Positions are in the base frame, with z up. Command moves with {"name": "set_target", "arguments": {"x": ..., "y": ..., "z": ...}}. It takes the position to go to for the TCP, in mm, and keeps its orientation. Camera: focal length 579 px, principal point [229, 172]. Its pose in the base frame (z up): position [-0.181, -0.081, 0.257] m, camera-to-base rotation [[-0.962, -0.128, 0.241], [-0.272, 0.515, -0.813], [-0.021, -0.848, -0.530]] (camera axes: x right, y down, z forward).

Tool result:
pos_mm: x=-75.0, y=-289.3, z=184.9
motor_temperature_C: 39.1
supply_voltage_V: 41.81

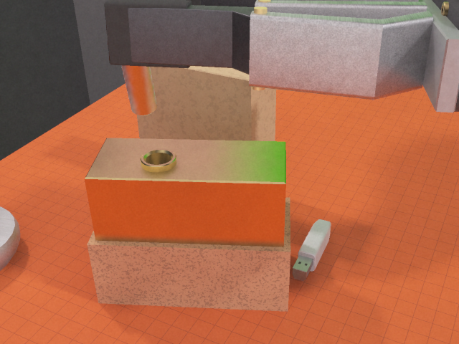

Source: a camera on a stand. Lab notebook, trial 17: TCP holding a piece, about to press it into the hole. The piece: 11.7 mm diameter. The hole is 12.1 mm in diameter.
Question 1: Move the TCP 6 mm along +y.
{"name": "set_target", "arguments": {"x": -75.0, "y": -283.3, "z": 184.9}}
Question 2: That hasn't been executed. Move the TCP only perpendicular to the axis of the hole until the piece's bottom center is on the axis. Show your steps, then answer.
Now at x=-75.0, y=-289.3, z=184.9
Move by x=-2.7, y=-3.4, z=0.0
x: -75.0 - 2.7 = -77.7
y: -289.3 - 3.4 = -292.7
z: 184.9 + 0.0 = 184.9
So: {"name": "set_target", "arguments": {"x": -77.7, "y": -292.7, "z": 184.9}}
